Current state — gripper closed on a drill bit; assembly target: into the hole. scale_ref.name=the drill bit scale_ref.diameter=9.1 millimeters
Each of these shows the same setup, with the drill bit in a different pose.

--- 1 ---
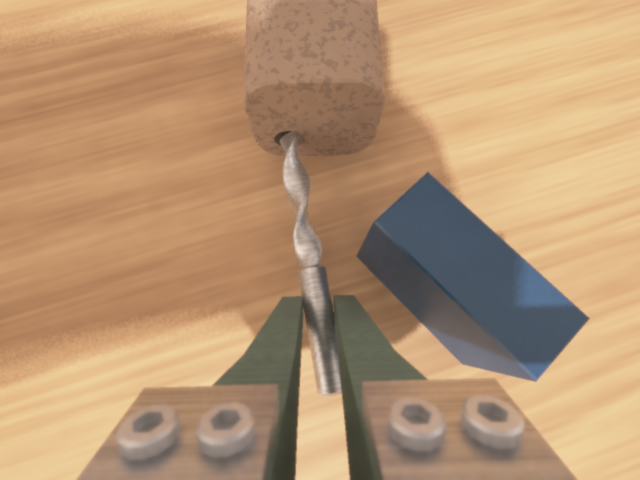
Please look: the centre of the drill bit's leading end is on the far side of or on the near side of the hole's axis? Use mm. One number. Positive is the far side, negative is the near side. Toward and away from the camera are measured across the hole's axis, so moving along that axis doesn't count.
-3

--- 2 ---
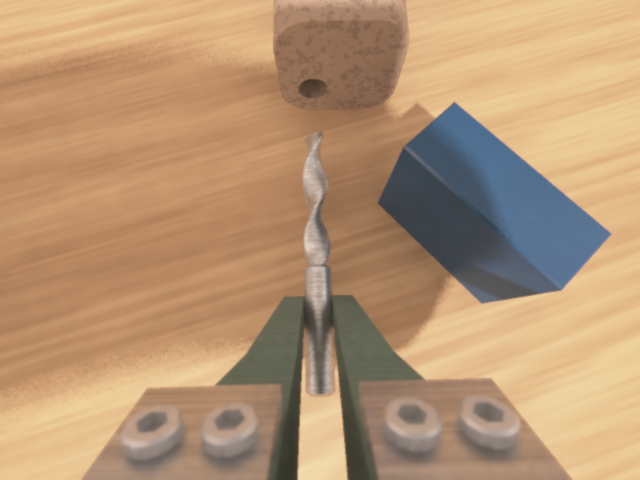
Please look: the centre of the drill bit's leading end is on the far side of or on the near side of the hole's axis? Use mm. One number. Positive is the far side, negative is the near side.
0

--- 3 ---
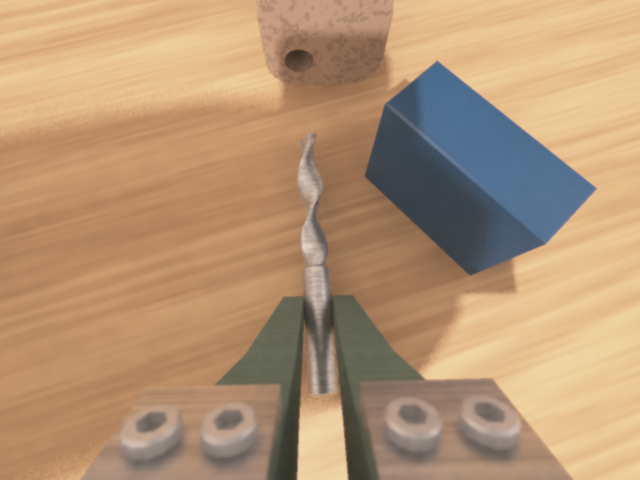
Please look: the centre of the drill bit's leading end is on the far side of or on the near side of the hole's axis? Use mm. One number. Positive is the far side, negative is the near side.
5

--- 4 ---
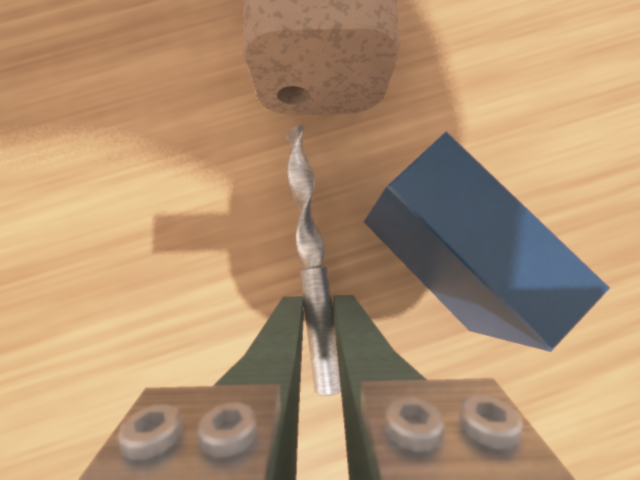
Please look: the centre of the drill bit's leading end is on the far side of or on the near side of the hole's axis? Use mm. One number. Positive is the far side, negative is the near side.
4

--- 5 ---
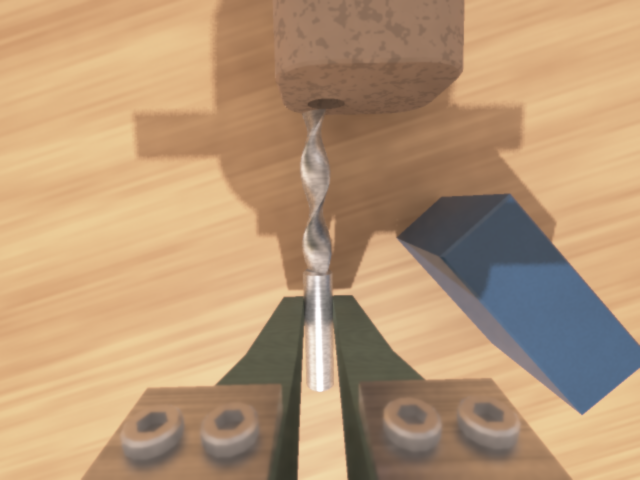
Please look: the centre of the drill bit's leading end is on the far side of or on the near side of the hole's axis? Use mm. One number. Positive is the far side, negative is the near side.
0

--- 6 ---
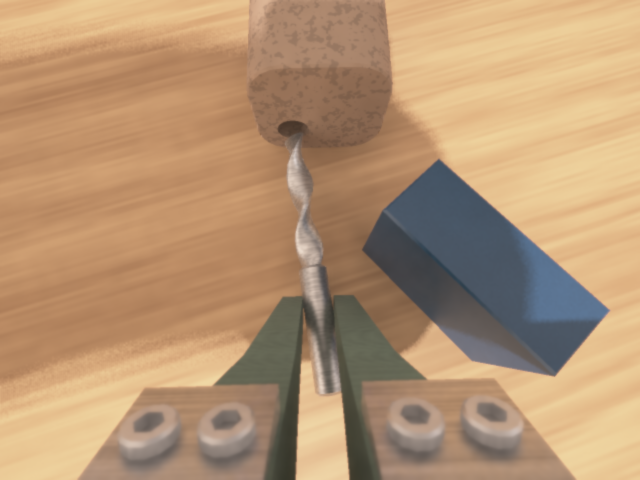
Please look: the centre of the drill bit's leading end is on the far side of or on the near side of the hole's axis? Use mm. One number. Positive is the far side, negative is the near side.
3

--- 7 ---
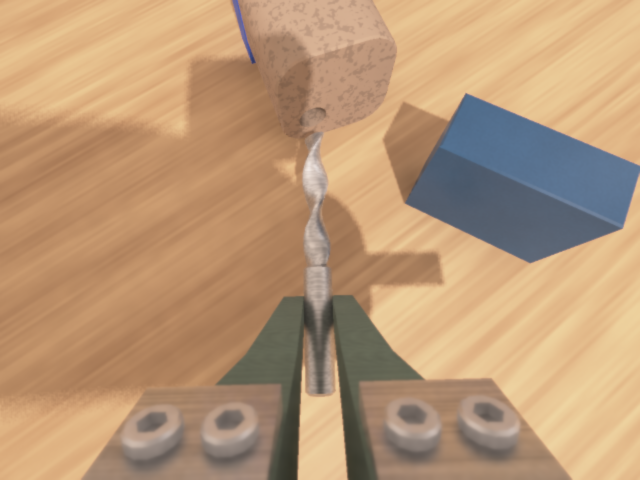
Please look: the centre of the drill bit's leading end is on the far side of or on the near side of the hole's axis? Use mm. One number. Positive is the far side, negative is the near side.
-6

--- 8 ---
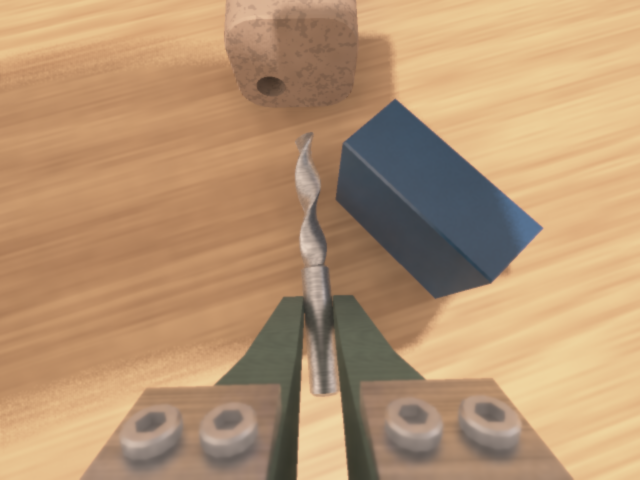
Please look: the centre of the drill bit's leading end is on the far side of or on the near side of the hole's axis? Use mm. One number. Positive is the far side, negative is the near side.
-2
